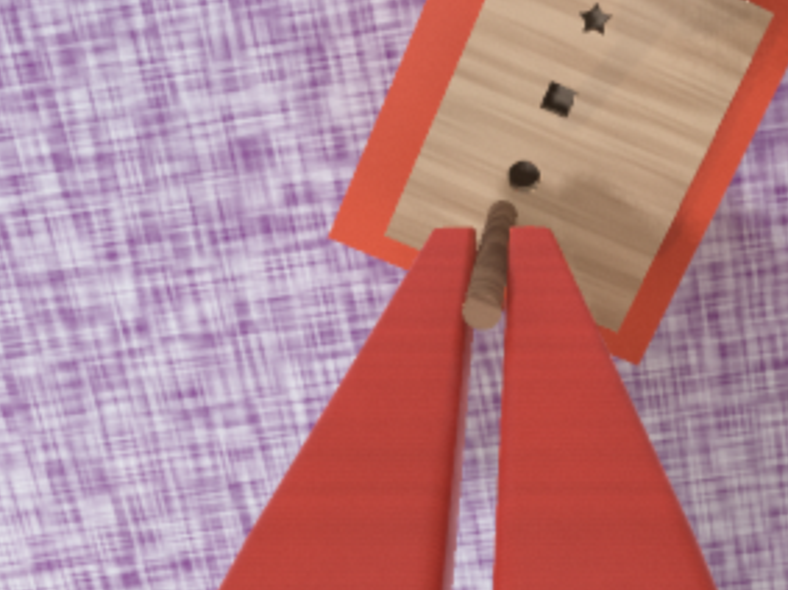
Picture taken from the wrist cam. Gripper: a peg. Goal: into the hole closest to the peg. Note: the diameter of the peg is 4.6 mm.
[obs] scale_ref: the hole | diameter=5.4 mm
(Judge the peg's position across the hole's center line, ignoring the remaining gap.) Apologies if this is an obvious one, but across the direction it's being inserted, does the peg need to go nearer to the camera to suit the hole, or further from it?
nearer

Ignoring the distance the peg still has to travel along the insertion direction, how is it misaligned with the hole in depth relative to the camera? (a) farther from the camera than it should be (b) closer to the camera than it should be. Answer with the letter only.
a

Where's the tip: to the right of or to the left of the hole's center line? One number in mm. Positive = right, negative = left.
-3

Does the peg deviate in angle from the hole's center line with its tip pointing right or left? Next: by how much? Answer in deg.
1 degree right

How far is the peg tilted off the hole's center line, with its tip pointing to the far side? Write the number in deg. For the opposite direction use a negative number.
+1
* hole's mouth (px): x=523, y=177
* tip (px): x=502, y=214
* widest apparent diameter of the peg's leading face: 29 px
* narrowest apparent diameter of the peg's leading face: 28 px
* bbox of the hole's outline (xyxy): [507, 161, 539, 192]
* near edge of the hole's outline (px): x=525, y=161
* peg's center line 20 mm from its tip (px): x=492, y=263
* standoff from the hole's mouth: 12 mm
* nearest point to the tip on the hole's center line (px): x=521, y=199
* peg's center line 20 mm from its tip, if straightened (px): x=494, y=265
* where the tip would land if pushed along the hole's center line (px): x=506, y=191
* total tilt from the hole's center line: 1 degree
